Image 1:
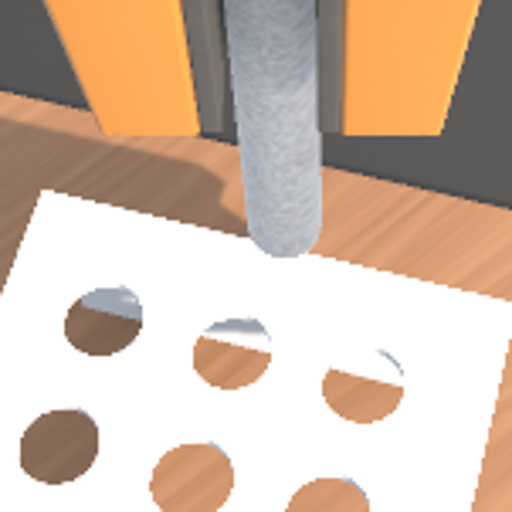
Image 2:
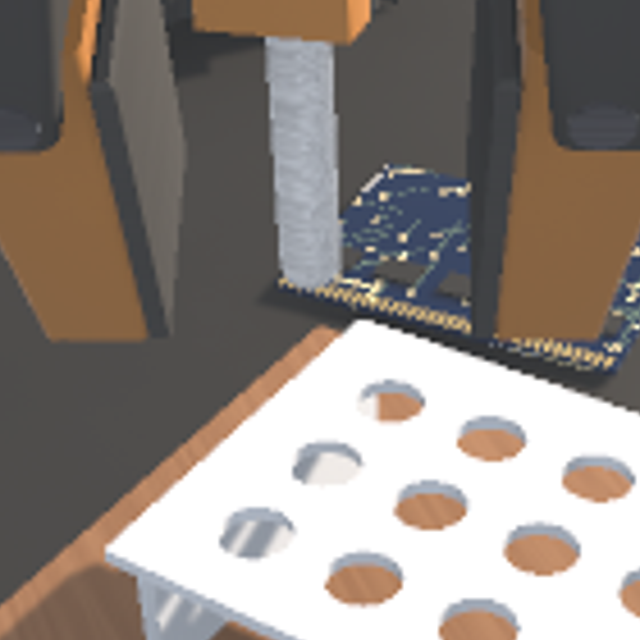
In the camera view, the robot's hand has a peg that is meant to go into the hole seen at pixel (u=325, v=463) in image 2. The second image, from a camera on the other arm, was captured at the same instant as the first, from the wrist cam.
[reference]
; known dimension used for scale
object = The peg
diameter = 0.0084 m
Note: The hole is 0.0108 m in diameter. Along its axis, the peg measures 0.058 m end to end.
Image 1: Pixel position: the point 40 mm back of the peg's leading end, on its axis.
(274, 45)
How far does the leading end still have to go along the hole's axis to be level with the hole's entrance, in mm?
25.3 mm
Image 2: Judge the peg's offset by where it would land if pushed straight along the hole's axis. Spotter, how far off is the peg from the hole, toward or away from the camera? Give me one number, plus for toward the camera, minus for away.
-8.4 mm
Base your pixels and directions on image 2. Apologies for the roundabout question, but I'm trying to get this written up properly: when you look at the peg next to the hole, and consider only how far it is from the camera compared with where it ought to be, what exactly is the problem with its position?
It's too far from the camera
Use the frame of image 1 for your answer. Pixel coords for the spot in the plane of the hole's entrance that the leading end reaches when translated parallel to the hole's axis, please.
(290, 323)
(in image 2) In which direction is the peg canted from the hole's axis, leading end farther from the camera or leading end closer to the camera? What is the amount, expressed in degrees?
0 degrees
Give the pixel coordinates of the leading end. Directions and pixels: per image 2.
(311, 284)
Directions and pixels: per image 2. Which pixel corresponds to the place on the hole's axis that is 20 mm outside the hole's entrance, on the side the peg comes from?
(321, 350)
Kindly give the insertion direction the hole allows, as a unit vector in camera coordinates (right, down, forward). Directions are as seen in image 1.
[0.02, 0.45, 0.89]
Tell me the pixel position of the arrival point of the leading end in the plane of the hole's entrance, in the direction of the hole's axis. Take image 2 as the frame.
(317, 428)
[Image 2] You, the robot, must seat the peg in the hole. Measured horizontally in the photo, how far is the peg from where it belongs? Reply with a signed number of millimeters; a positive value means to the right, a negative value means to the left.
-1.0 mm
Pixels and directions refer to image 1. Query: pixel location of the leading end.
(285, 238)
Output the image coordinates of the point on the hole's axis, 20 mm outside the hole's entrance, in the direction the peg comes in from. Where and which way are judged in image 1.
(221, 287)
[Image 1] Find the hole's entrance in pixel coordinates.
(231, 350)
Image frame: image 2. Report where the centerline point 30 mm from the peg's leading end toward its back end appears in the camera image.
(301, 89)
